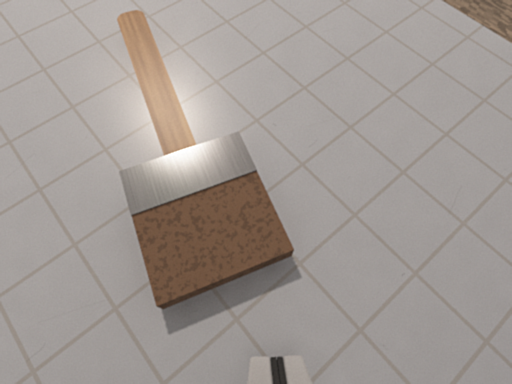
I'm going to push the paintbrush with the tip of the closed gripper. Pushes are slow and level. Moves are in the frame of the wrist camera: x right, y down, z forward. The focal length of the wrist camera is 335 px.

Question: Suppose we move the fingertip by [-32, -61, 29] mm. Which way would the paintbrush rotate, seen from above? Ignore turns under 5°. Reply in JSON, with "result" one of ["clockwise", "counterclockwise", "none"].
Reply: {"result": "none"}
